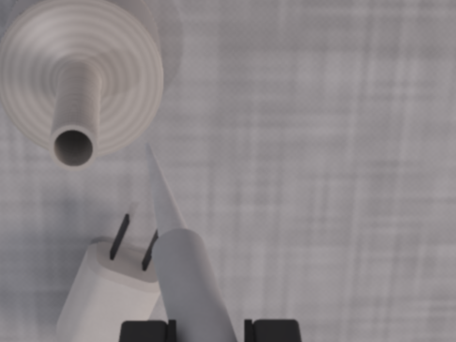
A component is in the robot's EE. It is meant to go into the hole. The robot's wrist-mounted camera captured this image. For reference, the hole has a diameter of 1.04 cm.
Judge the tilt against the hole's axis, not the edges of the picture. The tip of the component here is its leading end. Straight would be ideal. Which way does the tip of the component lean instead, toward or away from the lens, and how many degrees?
Toward the lens, 4°
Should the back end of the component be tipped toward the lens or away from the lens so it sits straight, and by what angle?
Toward the lens, 4°
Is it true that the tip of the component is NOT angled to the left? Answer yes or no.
no
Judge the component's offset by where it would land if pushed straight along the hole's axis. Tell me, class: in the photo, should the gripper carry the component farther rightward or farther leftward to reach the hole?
It should carry it farther leftward.
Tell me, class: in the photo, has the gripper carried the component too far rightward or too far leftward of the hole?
It has carried it too far rightward.
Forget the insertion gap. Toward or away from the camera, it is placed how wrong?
Too much toward the camera
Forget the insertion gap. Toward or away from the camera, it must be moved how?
Away from the camera
